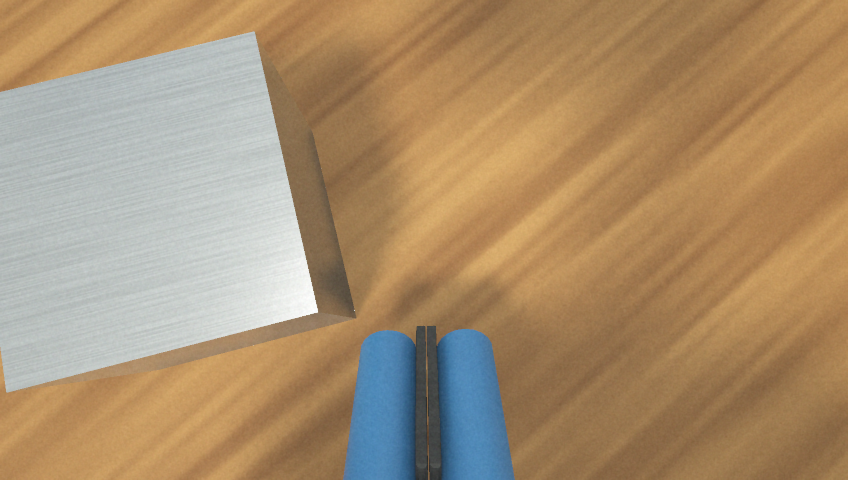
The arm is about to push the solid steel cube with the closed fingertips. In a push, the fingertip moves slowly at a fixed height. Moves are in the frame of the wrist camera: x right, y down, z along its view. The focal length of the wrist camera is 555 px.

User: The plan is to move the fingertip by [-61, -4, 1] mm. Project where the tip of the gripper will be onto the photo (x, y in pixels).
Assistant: [67, 355]

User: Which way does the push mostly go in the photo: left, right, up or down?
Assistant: left

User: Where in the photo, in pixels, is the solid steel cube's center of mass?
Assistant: [198, 229]

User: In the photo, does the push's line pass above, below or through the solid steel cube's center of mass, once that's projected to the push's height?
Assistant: Below it

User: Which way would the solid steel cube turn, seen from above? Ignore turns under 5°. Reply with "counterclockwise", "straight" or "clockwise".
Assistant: clockwise
